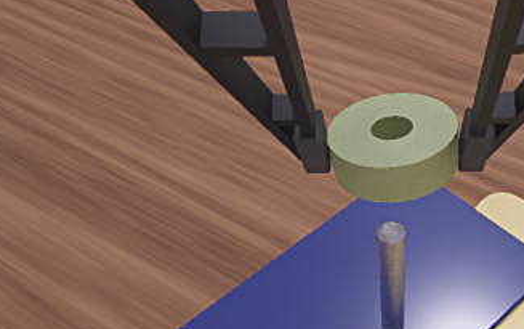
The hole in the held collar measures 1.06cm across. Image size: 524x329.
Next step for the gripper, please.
Tilt the held collar's top 5 degrees right and 9 degrees closer to the camera, pivoting on its leading end. Shift the held collar 1.7 mm left. Then slide it straight on.

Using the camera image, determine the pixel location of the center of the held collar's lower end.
(396, 163)

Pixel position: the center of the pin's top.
(391, 228)

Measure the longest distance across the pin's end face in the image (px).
17 px

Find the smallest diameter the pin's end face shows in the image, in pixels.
13 px

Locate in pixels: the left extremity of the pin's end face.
(382, 229)

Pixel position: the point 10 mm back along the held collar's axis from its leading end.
(392, 129)

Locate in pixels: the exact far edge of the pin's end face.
(391, 222)

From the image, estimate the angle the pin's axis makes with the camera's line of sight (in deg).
39 degrees

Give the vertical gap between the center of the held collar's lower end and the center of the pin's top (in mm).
26.6 mm

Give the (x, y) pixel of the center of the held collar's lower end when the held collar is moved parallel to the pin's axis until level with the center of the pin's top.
(396, 229)

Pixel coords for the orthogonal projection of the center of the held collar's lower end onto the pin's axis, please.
(389, 162)
